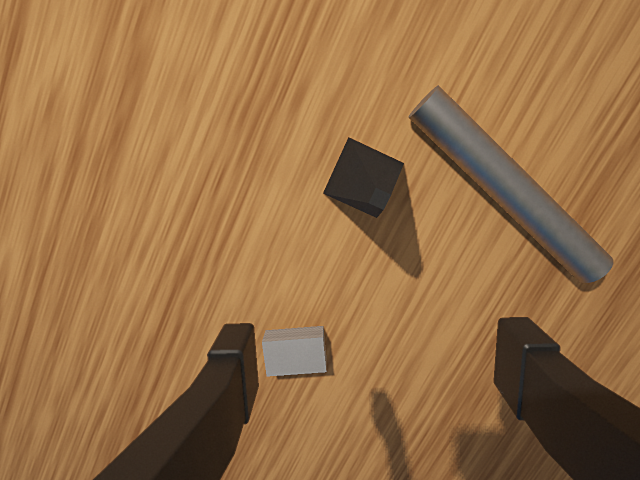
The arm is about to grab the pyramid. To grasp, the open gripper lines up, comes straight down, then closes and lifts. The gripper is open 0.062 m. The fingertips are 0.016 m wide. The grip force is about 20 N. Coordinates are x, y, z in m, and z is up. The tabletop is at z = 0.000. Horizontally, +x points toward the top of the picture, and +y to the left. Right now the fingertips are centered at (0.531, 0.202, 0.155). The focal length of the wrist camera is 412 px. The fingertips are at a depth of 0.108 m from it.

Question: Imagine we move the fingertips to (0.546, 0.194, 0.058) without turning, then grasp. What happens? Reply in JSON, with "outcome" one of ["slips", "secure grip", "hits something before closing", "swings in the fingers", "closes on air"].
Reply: {"outcome": "slips"}

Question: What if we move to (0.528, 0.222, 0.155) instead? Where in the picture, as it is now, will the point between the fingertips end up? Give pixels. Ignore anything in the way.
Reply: (299, 361)

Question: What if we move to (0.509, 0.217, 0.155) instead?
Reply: (318, 424)

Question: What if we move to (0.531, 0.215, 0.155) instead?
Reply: (324, 353)

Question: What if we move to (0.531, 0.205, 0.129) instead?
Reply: (356, 312)

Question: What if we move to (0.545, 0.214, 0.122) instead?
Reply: (329, 264)

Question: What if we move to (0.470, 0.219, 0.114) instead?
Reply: (315, 438)

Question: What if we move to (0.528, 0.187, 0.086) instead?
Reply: (393, 277)

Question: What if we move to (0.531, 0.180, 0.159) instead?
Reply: (462, 363)
